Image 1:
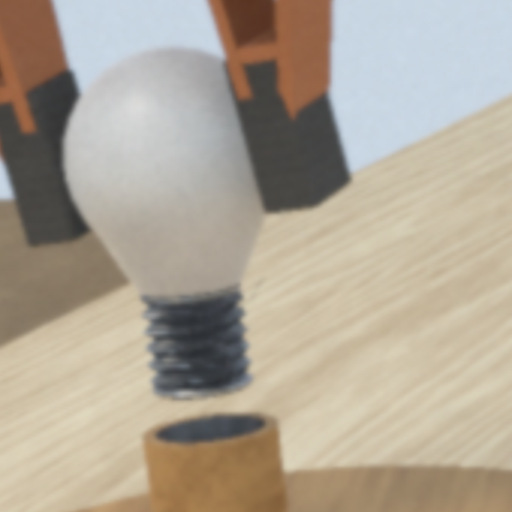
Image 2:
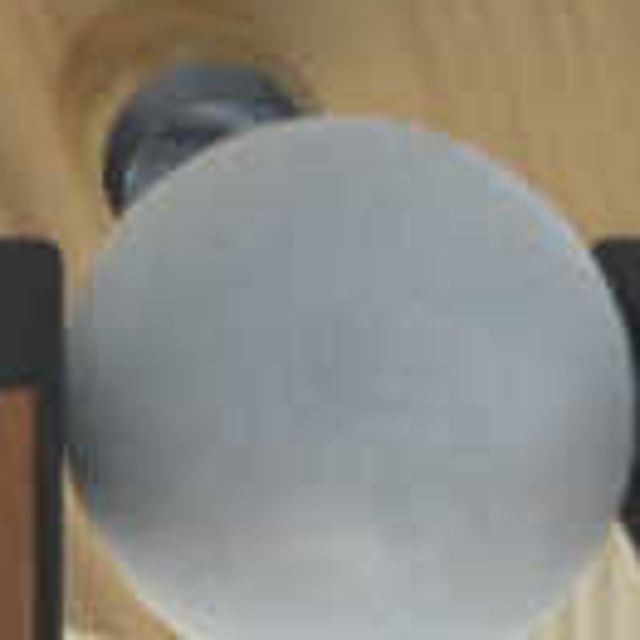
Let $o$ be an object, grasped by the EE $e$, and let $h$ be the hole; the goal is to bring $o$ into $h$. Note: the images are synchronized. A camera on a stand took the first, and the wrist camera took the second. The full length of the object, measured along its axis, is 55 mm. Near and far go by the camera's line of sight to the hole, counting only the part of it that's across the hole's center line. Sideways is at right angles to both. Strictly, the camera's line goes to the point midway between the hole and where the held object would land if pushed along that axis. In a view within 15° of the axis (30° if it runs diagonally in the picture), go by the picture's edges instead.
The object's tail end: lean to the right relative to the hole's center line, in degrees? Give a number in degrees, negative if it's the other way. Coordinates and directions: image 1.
0
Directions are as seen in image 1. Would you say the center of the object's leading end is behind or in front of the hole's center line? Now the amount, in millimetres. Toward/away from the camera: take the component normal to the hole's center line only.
0.1 mm in front
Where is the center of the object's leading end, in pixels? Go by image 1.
(203,388)
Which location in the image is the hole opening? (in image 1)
(210,429)
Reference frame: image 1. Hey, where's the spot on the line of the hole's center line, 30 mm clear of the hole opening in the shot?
(188,246)
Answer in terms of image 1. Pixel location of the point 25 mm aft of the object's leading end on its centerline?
(184,235)
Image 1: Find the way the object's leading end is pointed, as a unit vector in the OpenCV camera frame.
[0.10, 0.95, 0.29]
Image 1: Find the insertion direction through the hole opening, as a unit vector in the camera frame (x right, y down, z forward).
[0.09, 0.95, 0.29]
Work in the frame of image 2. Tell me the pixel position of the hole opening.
(206,164)
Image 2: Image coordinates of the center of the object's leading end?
(219,194)
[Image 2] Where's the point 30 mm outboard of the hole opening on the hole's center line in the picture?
(290,301)
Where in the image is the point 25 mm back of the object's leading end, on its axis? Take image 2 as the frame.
(291,315)
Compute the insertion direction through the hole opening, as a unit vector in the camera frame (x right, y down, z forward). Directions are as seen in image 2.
[-0.11, -0.30, 0.95]
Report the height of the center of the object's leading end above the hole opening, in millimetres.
6.8
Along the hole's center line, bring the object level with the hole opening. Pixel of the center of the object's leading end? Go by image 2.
(203,167)
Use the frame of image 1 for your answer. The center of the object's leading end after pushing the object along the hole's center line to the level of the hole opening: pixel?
(208,429)
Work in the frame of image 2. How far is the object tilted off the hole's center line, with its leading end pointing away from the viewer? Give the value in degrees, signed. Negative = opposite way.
0
